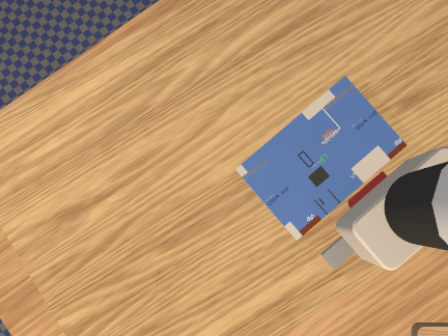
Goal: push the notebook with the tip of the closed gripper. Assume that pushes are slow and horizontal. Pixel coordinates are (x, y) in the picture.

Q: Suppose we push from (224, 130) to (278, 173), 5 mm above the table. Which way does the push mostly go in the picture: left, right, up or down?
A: right

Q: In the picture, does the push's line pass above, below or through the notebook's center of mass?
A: Below it

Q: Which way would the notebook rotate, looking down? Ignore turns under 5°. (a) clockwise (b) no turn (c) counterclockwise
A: c
